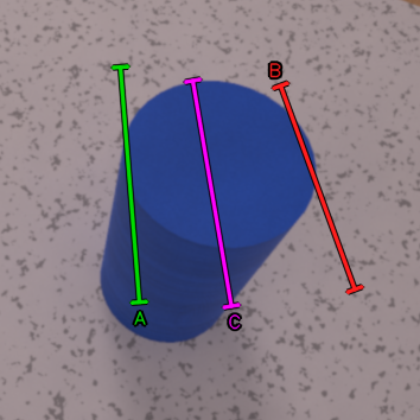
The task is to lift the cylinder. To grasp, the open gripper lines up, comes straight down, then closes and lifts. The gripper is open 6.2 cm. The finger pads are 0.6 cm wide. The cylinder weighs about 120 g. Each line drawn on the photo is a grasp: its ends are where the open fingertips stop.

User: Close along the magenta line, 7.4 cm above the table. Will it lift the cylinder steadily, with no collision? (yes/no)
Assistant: yes
